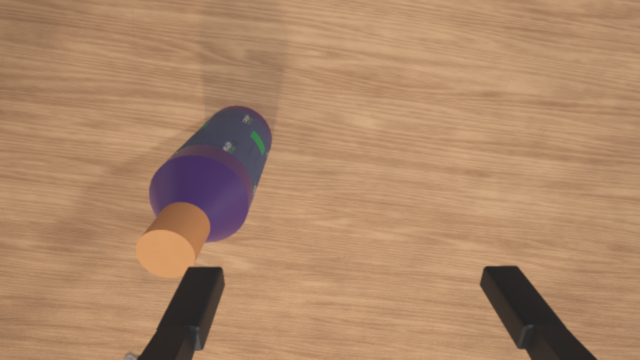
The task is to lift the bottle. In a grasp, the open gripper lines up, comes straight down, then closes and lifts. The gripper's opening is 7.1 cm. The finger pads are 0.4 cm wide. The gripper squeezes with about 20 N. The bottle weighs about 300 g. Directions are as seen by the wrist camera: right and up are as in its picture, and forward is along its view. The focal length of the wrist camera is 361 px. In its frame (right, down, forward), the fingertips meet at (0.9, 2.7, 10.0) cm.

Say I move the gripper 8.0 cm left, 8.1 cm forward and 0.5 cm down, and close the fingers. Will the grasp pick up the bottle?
Yes.
